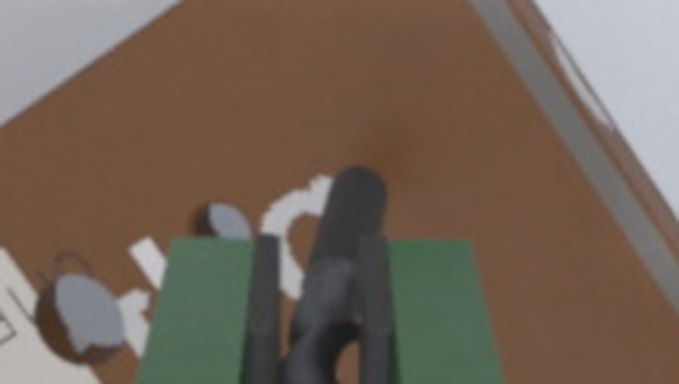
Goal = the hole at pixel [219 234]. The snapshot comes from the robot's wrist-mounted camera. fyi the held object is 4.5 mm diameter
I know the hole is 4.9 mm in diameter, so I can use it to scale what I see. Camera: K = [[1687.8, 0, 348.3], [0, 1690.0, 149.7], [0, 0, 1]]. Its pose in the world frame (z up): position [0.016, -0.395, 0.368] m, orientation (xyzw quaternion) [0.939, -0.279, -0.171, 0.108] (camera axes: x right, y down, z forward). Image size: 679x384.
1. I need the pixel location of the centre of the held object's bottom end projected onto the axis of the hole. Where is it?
x=209, y=245
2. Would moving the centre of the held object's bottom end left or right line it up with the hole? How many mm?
Left, 12.2 mm
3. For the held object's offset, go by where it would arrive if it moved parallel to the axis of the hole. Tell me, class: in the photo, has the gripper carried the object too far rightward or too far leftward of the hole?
It has carried it too far rightward.
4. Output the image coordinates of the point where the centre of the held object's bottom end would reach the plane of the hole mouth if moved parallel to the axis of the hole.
x=366, y=182
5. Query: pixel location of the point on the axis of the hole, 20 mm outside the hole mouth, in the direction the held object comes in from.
x=124, y=333
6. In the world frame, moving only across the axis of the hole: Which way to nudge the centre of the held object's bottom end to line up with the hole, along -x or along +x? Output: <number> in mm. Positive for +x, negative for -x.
-13.1
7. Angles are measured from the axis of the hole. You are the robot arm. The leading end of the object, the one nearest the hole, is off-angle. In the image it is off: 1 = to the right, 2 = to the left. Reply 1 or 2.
2
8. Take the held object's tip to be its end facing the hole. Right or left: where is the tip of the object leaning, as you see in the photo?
left
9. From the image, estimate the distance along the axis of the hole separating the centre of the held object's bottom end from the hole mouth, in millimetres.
2.5 mm
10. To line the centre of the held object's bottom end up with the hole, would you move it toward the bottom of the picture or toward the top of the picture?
Down
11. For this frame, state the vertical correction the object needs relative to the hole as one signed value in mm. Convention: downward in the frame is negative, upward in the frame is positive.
-5.5 mm
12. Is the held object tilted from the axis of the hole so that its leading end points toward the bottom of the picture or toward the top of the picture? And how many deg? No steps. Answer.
Down, 4 degrees
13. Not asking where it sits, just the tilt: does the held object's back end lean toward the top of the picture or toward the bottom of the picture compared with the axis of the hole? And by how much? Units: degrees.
Up, 4 degrees
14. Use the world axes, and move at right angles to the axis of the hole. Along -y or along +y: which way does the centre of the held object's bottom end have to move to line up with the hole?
+y
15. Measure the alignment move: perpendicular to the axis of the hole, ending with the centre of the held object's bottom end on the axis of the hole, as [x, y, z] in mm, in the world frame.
[-13.1, 2.6, 0.0]
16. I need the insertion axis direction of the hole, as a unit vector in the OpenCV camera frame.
[0.26, -0.30, 0.92]
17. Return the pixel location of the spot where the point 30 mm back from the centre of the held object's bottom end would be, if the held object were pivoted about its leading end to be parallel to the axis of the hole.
x=230, y=354
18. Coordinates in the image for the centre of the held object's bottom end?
x=358, y=192
